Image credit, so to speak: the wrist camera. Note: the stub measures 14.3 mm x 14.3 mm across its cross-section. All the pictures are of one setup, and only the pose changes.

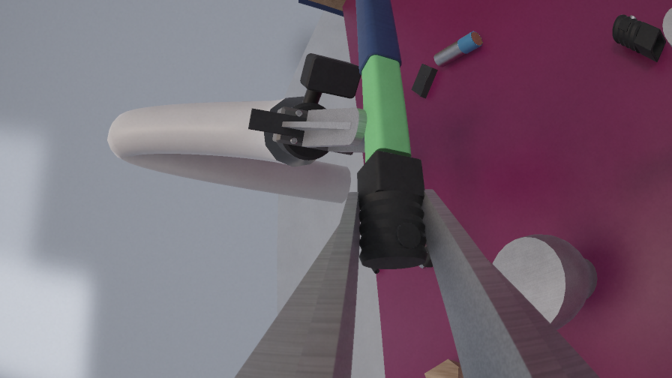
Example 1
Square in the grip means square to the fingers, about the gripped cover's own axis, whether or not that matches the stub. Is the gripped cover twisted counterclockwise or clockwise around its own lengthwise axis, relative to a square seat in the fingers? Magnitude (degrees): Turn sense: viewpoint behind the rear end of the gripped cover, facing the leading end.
Clockwise, 25°
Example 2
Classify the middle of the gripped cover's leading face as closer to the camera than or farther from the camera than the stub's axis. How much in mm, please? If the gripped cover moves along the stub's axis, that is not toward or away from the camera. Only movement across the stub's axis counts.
0.0 mm
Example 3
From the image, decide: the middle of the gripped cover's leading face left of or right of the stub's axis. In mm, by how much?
Left, 0.1 mm
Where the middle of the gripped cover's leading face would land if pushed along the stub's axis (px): [387, 159]

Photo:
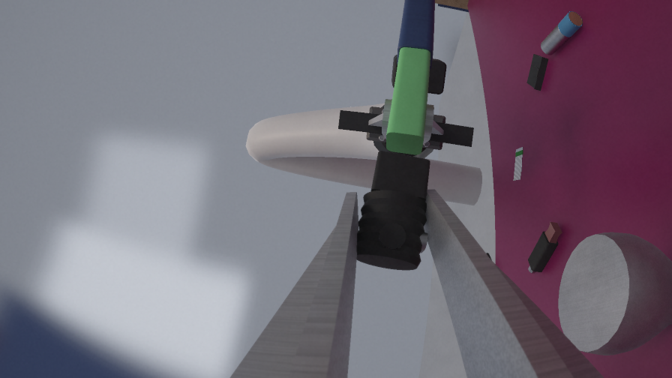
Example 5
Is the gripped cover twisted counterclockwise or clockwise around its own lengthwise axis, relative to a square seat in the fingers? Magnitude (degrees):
Clockwise, 4°
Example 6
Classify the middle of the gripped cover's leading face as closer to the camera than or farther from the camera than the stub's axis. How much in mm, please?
Closer, 1.8 mm
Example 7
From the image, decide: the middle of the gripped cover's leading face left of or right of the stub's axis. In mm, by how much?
Right, 0.1 mm
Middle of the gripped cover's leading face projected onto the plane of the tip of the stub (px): [404, 141]

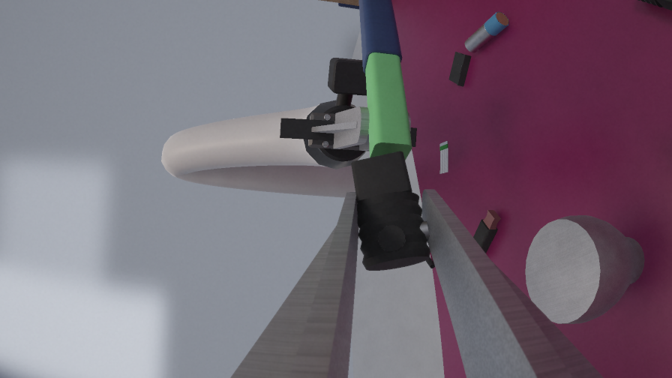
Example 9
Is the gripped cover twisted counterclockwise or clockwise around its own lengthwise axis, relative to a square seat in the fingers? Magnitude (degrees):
Counterclockwise, 8°
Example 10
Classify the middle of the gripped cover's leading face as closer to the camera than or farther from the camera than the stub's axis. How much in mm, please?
Closer, 1.6 mm
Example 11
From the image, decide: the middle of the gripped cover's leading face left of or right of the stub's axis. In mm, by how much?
Left, 4.3 mm
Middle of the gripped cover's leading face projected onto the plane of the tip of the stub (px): [379, 152]

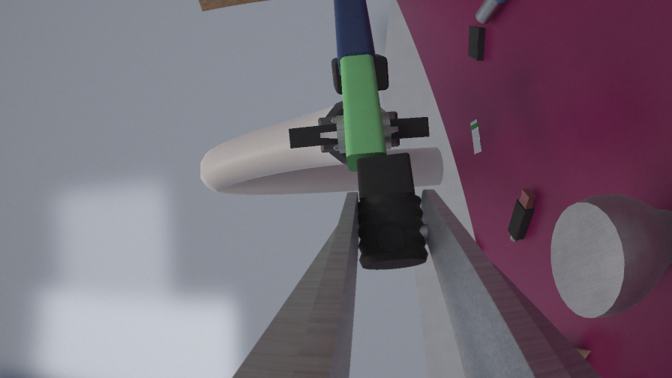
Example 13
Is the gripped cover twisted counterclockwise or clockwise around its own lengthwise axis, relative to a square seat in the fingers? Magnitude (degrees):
Counterclockwise, 6°
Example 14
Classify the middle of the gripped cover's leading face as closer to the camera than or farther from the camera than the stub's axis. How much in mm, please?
Farther, 2.0 mm
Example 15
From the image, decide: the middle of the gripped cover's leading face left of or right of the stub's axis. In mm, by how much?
Right, 6.3 mm
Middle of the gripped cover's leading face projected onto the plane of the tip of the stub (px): [384, 163]

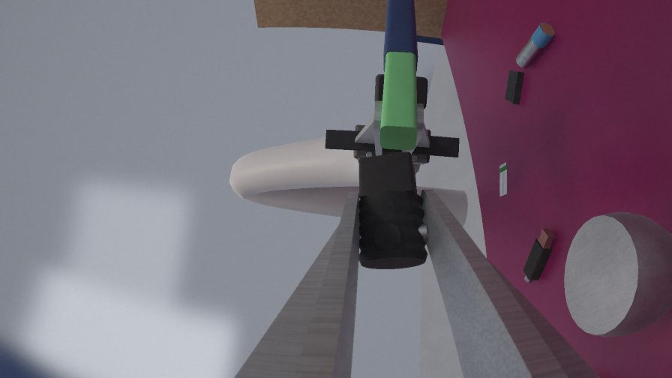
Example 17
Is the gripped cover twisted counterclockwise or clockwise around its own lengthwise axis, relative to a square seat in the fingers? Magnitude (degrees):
Counterclockwise, 11°
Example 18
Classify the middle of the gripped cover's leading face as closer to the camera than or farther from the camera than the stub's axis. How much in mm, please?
0.0 mm
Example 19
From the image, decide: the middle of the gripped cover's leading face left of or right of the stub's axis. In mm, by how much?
Left, 3.2 mm
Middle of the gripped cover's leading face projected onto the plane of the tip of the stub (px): [390, 138]

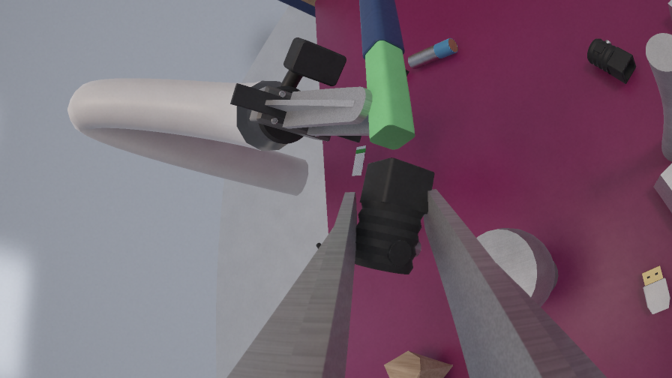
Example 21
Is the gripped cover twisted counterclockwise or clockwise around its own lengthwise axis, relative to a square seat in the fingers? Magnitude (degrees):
Clockwise, 28°
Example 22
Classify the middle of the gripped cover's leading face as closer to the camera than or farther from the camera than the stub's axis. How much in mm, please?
Closer, 3.4 mm
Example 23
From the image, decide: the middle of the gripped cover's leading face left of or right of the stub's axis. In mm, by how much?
Right, 2.1 mm
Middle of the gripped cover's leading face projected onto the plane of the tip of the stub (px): [397, 132]

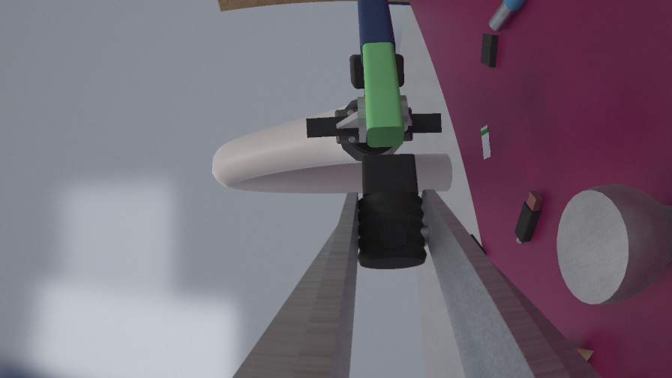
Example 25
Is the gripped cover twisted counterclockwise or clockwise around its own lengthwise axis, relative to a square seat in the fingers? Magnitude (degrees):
0°
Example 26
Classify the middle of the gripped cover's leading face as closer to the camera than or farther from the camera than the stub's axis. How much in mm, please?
0.0 mm
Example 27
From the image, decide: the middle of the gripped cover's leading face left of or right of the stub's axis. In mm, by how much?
0.0 mm
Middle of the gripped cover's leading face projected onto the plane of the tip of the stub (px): [385, 137]

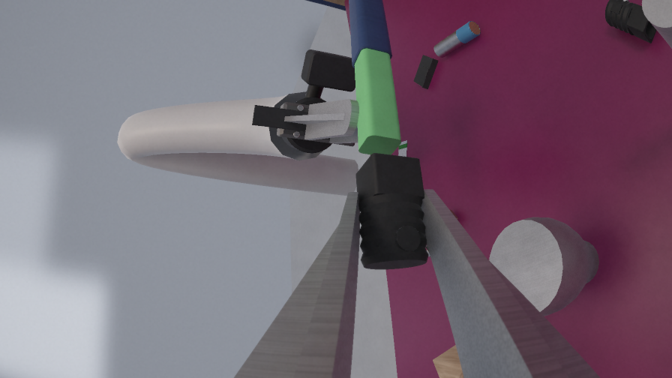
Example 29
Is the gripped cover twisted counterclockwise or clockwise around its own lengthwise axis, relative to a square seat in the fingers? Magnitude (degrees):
Clockwise, 22°
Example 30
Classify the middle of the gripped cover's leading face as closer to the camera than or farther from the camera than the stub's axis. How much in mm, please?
Closer, 4.4 mm
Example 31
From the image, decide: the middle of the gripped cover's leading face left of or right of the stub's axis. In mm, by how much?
Right, 2.1 mm
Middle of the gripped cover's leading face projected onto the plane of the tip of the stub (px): [384, 140]
